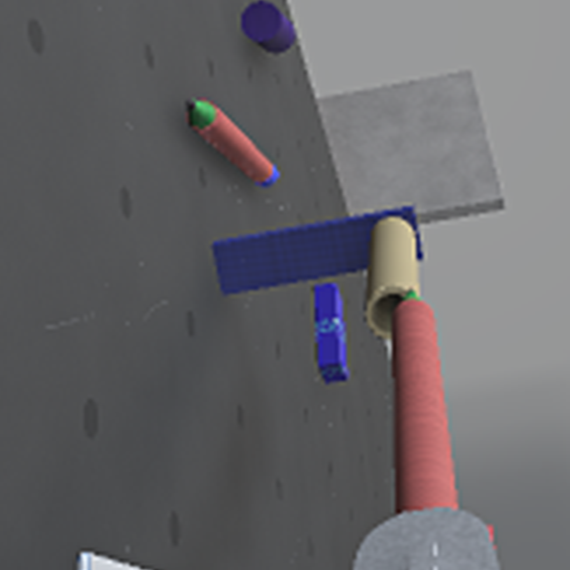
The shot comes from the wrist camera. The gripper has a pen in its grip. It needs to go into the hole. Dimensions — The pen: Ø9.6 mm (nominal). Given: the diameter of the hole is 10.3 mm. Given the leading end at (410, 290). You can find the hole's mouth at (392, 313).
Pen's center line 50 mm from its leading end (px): (419, 405)
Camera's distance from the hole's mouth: 23.1 cm
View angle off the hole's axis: 23°
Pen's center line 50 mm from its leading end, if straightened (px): (416, 395)
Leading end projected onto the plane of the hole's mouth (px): (410, 284)

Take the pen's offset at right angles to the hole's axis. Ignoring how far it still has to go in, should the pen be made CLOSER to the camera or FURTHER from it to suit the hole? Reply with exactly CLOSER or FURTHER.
FURTHER

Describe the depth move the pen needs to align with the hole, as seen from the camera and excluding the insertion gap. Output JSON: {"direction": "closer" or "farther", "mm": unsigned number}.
{"direction": "farther", "mm": 7}

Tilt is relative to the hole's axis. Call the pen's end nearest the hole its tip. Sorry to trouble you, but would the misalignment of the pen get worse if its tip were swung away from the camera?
No

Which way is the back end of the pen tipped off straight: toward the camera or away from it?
The back end is tipped away from the camera.

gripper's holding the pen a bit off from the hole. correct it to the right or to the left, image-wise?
to the left

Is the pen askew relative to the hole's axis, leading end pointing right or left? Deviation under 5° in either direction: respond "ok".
ok
